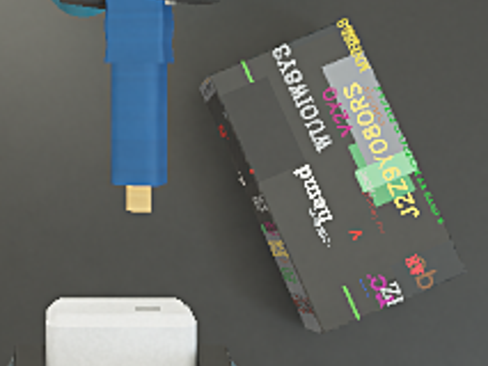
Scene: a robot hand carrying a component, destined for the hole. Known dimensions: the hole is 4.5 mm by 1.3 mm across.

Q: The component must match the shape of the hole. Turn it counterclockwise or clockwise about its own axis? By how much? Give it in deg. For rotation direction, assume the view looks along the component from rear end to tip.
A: Can't tell exactly from this view: probably between 17.0° counterclockwise and 63.0° counterclockwise. I'd look again from closer, or from another side.
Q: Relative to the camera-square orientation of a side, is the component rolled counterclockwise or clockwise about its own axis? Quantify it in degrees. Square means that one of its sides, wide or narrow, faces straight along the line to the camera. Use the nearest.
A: Hard to tell from this view: somewhere between 26.0° clockwise and 20.0° counterclockwise. A closer look or another angle would help.
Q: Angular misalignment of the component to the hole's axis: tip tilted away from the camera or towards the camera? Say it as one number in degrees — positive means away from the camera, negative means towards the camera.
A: 1.5
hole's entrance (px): [147, 308]
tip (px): [139, 211]
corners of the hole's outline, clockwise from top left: [135, 308], [160, 308], [160, 309], [135, 309]
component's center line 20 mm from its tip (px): [139, 97]
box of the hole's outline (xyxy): [135, 308, 160, 309]
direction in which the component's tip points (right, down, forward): [0.01, 1.00, 0.07]
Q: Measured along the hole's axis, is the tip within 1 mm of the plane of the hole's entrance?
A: no
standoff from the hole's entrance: 17 mm
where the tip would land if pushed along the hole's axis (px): [139, 309]
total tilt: 1.6°
